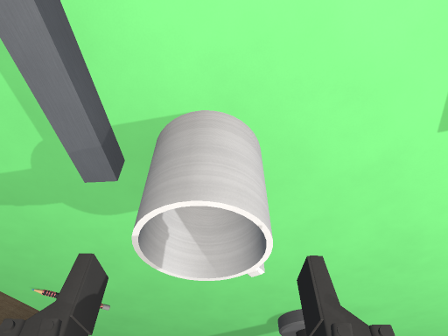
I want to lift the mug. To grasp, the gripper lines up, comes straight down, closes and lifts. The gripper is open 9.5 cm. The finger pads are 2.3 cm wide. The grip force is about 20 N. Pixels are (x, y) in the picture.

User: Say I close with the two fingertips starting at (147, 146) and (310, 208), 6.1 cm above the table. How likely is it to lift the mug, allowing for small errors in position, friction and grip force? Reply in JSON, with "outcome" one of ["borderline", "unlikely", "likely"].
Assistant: {"outcome": "unlikely"}
